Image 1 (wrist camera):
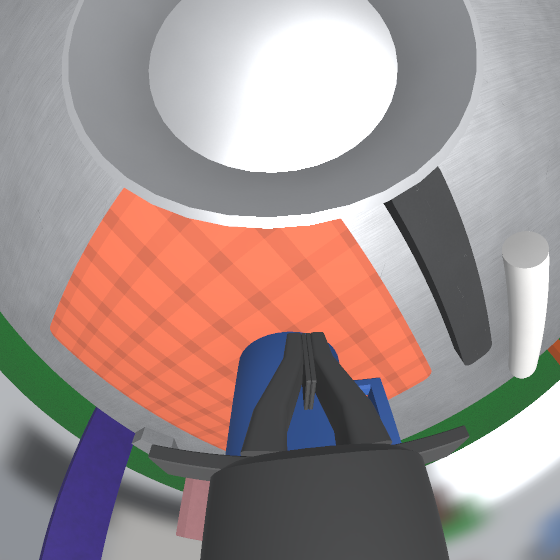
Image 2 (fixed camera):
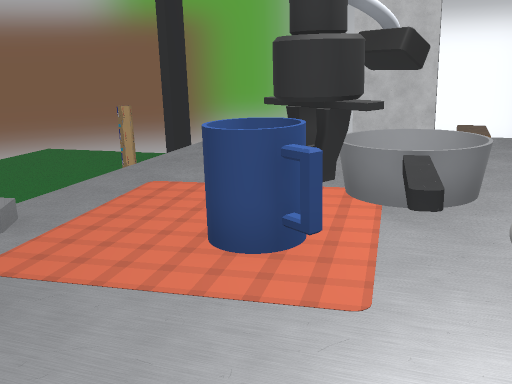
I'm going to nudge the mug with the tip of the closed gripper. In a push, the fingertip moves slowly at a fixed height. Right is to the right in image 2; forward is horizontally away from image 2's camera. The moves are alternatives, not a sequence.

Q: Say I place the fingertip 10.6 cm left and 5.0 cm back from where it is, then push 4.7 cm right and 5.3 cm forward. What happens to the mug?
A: It slides, and turns clockwise by about 45° (seen from above).

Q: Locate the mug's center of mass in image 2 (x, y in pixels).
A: (260, 190)

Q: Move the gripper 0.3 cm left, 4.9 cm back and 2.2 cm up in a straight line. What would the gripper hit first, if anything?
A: The mug
